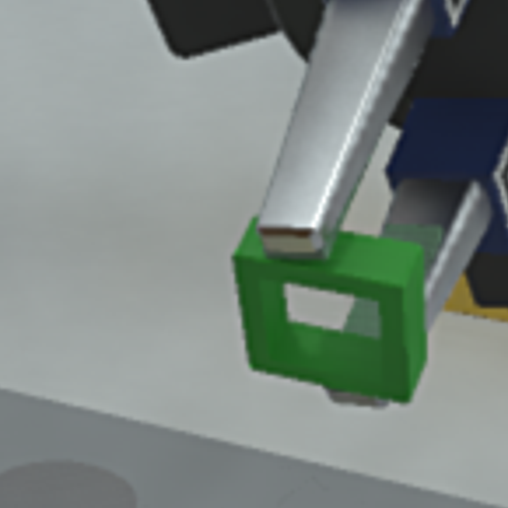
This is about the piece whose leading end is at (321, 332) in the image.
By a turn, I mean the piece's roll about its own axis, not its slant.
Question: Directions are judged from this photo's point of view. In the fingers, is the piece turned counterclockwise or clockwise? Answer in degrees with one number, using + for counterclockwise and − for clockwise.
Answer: -11

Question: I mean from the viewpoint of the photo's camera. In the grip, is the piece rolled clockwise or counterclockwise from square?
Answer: Clockwise

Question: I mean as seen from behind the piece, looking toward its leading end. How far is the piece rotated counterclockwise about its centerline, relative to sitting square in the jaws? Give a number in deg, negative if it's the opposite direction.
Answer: +11
